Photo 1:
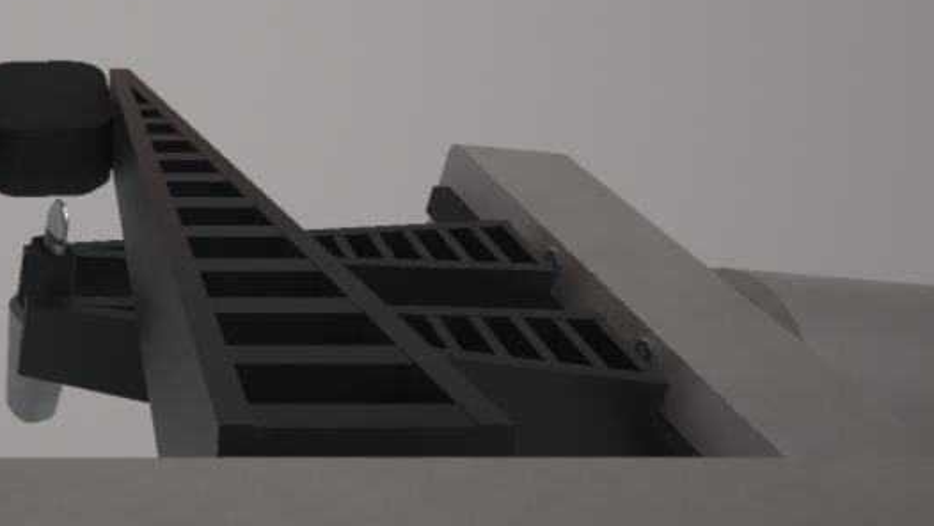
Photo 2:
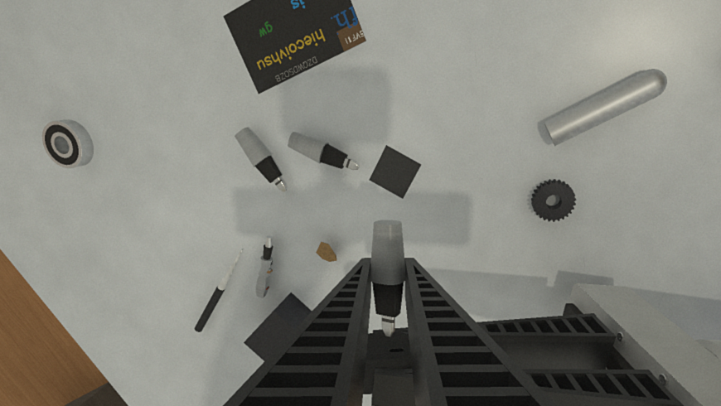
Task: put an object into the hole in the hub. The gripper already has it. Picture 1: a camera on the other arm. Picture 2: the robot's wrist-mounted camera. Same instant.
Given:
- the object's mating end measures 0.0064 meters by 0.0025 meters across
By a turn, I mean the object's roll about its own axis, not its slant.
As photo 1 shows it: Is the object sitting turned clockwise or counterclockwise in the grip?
Counterclockwise
